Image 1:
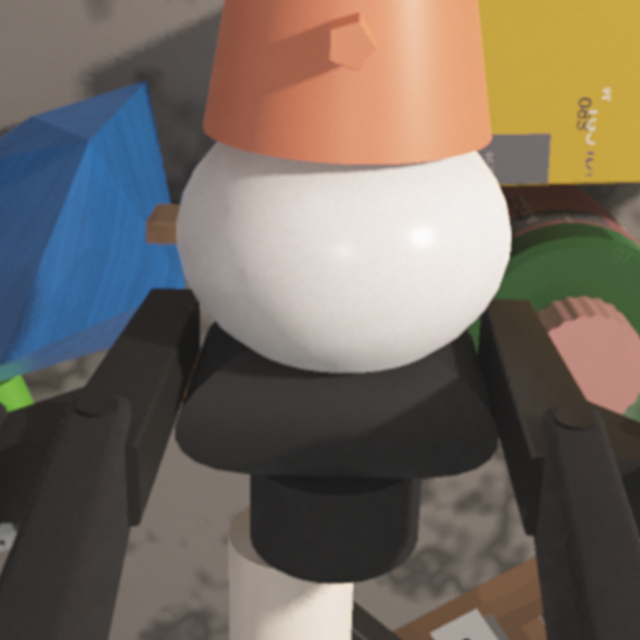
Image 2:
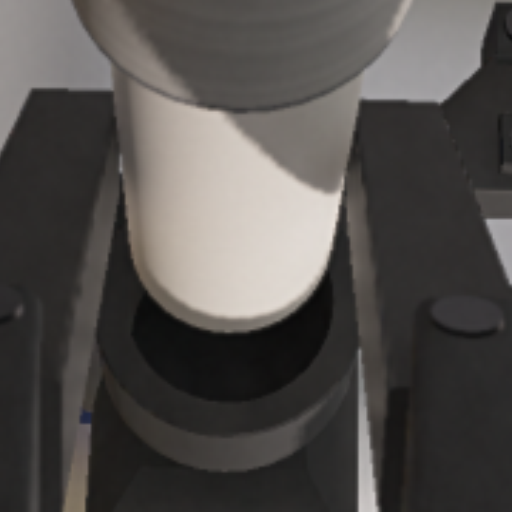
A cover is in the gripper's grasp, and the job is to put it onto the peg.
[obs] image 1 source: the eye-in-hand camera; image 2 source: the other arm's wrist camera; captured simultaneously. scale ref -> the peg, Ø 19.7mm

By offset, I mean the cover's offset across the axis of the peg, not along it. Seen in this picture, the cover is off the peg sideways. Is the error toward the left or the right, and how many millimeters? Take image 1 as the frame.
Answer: Toward the right, 6.6 mm
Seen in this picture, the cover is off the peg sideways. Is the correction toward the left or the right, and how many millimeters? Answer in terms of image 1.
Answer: Toward the left, 6.6 mm
